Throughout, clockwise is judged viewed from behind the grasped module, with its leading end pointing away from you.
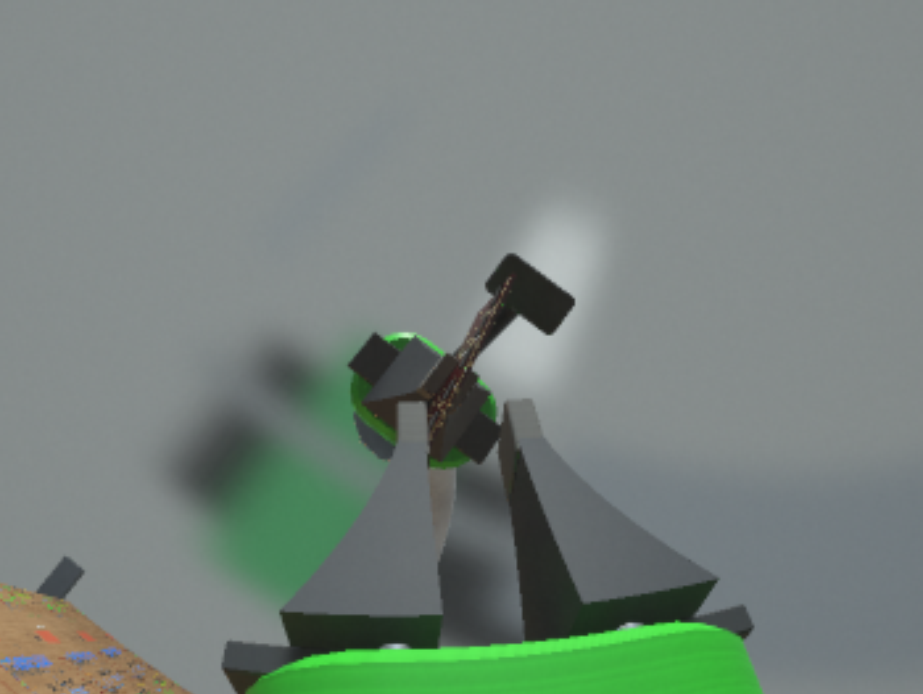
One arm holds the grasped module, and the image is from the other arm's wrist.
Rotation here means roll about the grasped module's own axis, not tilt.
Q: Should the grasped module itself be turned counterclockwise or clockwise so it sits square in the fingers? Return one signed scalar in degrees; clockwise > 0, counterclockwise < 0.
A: -9
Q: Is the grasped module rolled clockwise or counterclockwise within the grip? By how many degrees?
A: 9° clockwise
